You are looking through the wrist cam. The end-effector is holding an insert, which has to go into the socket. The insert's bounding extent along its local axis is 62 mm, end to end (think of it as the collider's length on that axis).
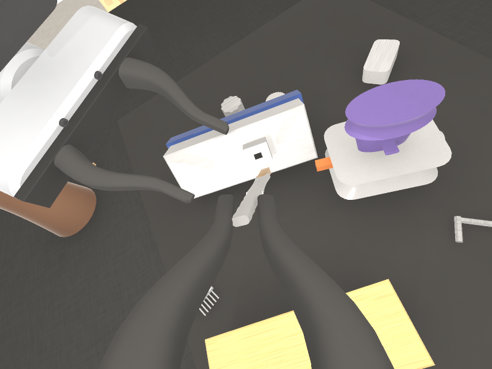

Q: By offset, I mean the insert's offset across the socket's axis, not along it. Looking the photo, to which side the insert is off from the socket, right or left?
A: Right
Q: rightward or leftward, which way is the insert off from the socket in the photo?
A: rightward
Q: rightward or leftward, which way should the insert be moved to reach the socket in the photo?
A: leftward
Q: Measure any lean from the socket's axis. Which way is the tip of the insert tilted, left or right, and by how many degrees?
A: Right, 11 degrees
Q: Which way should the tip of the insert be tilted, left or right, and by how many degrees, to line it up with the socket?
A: Left, 11 degrees
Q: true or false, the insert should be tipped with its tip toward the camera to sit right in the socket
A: true
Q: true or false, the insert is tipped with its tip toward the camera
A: false
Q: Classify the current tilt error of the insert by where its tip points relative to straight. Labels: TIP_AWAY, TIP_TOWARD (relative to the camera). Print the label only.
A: TIP_AWAY
